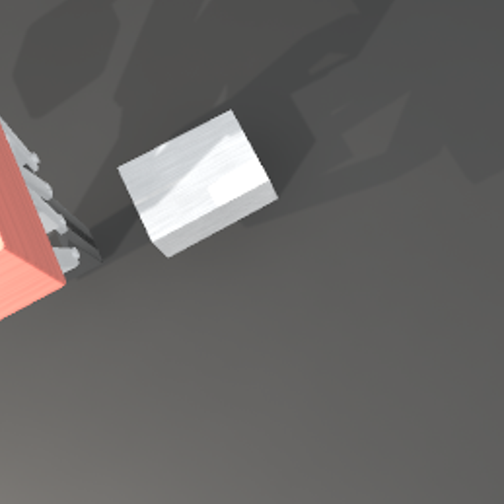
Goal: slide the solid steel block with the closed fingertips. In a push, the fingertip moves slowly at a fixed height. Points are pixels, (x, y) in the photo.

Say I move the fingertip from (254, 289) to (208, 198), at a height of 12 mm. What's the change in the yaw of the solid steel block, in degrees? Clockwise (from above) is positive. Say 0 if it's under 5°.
0
